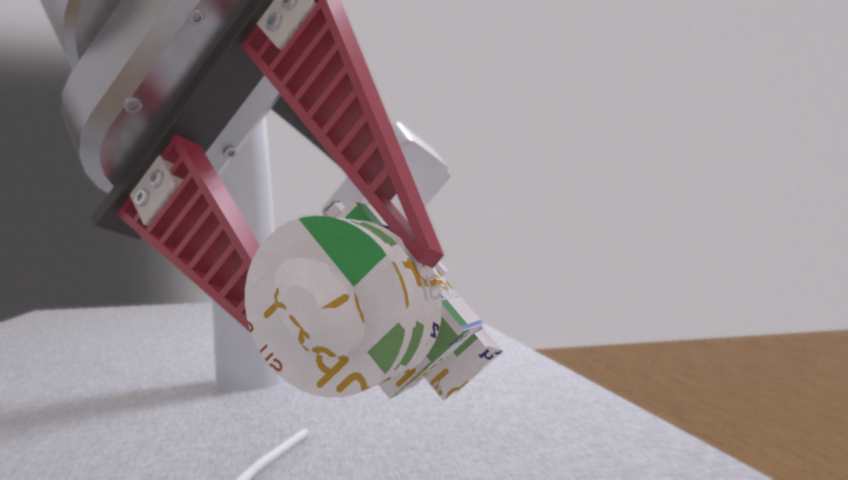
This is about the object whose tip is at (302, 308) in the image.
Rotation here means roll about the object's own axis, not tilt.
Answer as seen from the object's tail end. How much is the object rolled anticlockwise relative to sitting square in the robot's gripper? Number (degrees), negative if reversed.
5
